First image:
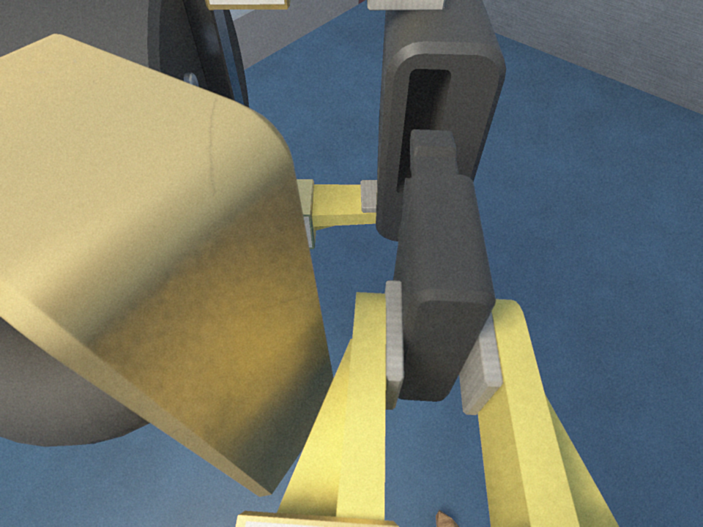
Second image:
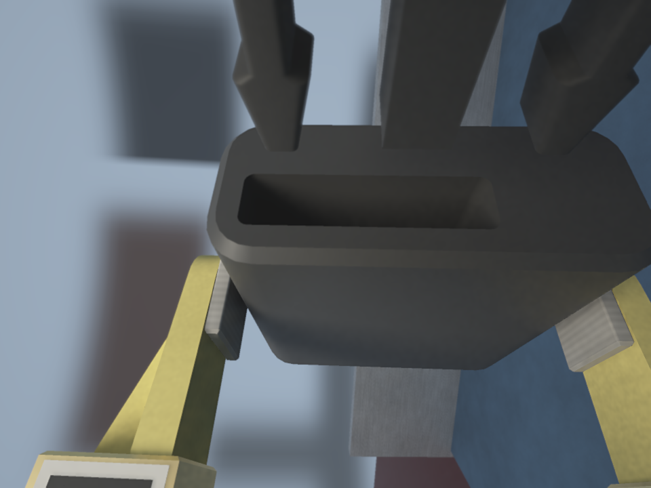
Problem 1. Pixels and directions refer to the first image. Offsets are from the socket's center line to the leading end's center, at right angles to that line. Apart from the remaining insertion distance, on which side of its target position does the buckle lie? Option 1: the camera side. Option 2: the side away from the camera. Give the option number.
2

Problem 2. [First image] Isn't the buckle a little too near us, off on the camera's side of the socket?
No
